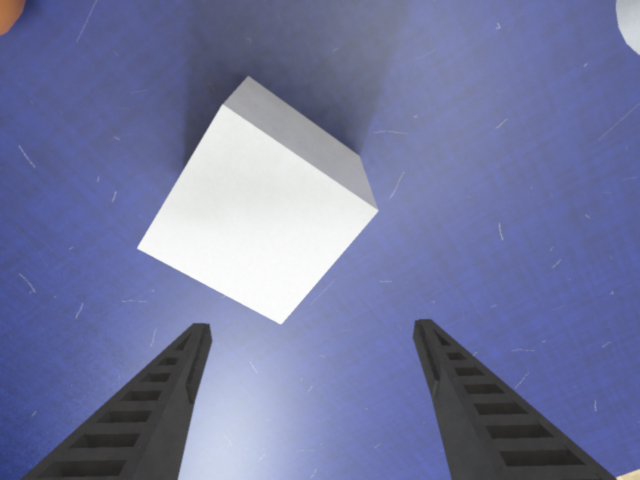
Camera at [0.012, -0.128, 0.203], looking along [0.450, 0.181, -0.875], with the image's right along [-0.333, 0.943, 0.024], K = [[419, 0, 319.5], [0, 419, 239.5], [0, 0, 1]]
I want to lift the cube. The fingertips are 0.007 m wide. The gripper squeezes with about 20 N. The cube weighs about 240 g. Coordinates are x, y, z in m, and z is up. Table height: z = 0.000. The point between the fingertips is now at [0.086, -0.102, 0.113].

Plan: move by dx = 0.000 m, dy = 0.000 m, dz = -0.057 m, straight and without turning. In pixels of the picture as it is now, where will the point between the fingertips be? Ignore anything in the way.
[311, 233]

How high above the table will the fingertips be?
0.057 m

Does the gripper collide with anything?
Yes

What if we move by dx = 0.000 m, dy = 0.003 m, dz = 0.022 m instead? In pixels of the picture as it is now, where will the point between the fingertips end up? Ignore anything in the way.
[325, 395]

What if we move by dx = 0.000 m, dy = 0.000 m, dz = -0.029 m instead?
[312, 273]

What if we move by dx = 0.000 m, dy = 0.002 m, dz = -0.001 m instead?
[321, 328]
